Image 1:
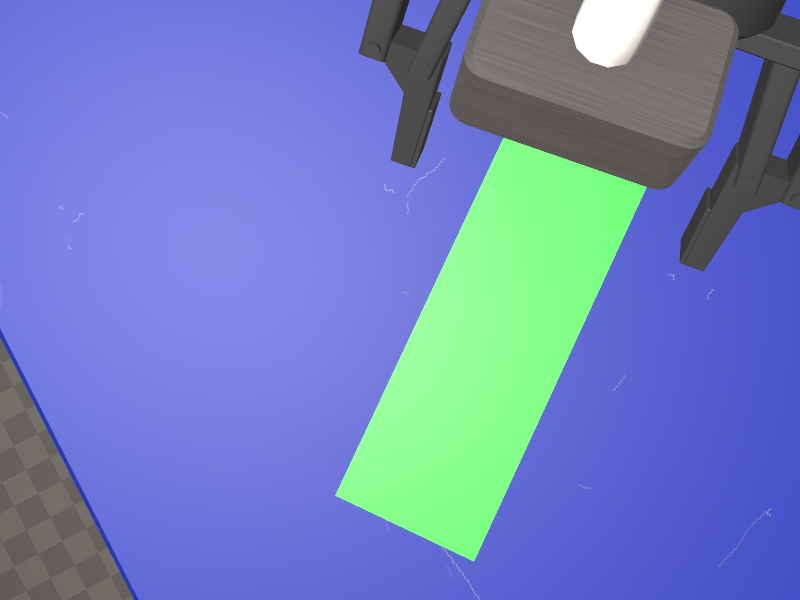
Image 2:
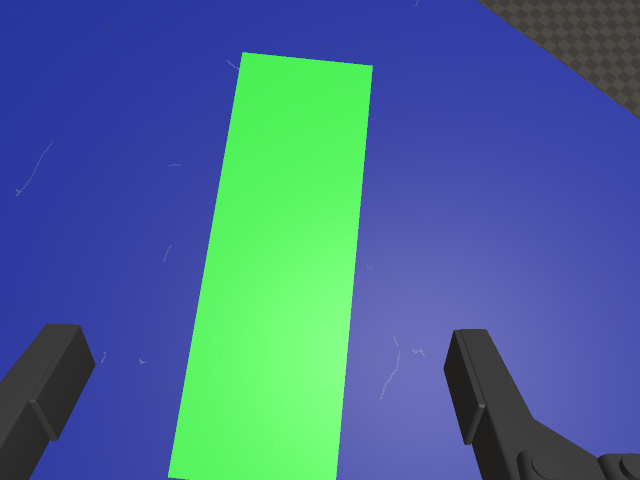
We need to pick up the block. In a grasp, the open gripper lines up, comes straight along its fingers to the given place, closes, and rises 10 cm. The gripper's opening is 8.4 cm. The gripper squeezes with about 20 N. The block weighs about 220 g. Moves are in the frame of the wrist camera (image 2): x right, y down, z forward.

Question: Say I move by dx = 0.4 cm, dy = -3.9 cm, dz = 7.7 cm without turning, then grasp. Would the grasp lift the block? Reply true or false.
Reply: true
